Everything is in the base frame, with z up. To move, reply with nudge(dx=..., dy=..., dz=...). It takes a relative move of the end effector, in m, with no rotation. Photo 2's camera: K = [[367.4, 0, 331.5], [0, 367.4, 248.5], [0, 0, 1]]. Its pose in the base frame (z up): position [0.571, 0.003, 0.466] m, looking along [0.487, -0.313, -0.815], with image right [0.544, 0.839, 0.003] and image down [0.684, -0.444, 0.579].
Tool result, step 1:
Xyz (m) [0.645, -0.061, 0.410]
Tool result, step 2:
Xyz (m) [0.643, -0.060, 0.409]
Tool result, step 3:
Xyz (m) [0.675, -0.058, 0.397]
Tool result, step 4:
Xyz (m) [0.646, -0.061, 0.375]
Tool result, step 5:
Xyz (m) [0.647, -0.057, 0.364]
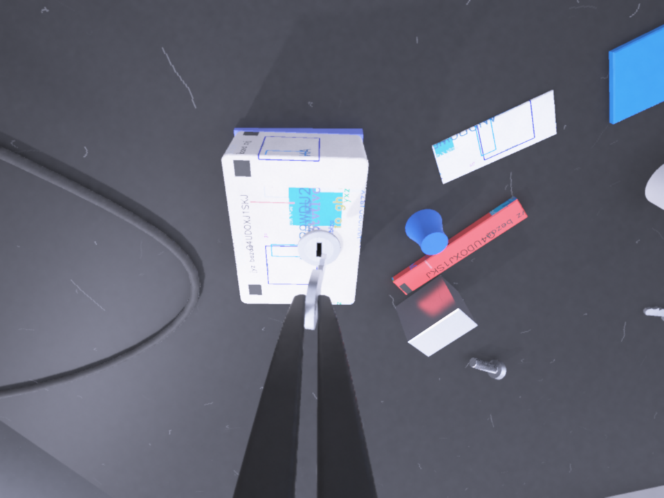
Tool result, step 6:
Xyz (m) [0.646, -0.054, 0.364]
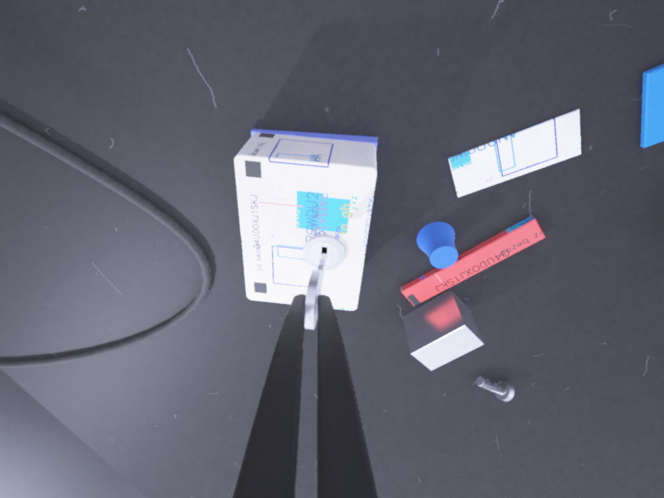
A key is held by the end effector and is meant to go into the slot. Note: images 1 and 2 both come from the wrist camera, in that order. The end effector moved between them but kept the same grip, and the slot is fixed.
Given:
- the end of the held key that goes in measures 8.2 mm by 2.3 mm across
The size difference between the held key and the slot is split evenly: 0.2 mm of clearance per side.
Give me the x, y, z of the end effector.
[0.646, -0.054, 0.364]
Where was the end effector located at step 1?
[0.645, -0.061, 0.410]
